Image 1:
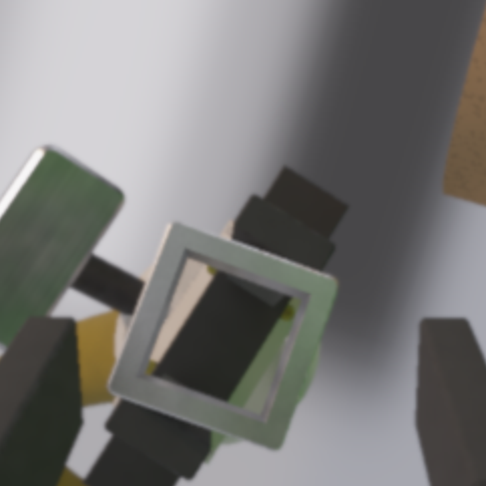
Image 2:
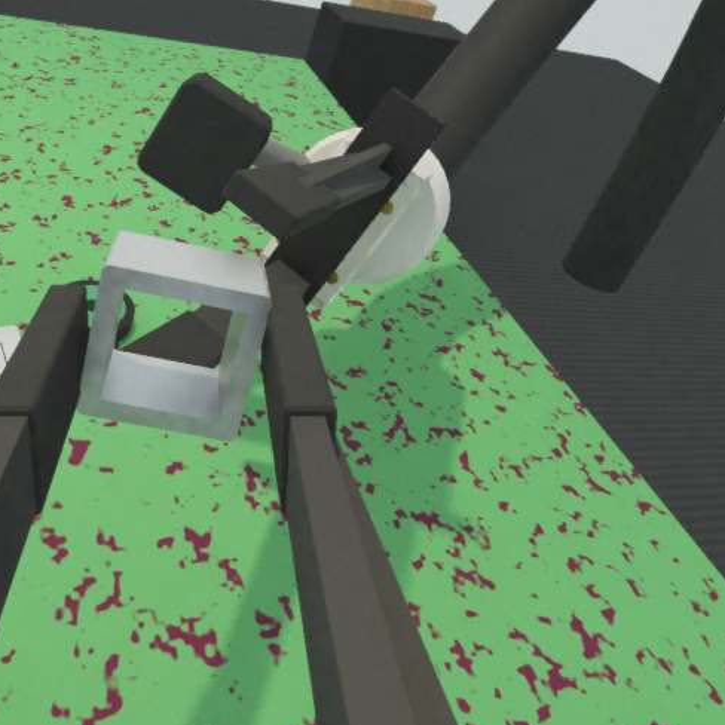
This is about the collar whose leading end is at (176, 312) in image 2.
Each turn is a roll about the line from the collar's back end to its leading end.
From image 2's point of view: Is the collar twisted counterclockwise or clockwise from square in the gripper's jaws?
Clockwise

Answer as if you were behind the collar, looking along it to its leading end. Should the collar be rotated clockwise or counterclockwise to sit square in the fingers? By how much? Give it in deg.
Counterclockwise, 12°

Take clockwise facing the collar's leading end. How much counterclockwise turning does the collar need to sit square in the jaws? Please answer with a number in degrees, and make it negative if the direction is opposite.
-12
